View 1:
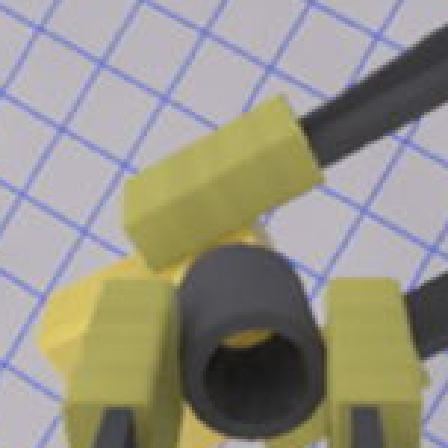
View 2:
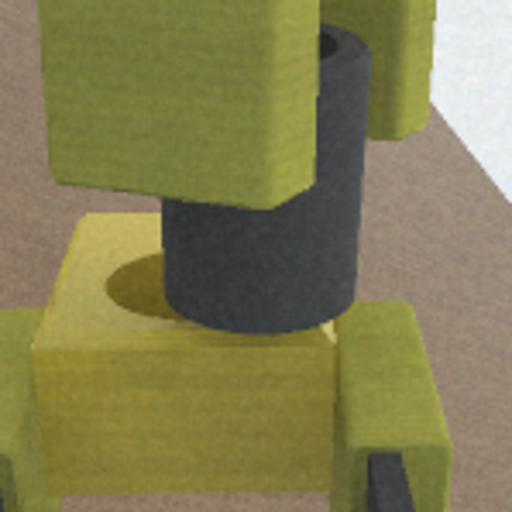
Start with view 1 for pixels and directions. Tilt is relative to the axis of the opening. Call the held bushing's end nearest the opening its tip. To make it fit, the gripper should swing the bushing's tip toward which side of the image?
Right
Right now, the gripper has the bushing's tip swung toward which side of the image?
Left
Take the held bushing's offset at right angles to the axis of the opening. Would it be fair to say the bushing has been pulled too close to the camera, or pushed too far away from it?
pulled
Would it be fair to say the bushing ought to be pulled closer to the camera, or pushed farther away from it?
pushed
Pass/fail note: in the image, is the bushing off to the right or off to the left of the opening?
Off to the right
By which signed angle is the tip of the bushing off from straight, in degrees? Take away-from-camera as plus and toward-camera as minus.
+3°
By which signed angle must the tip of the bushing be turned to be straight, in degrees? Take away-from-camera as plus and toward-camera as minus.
-3°
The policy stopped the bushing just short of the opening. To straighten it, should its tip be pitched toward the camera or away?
Its tip should be pitched toward the camera.
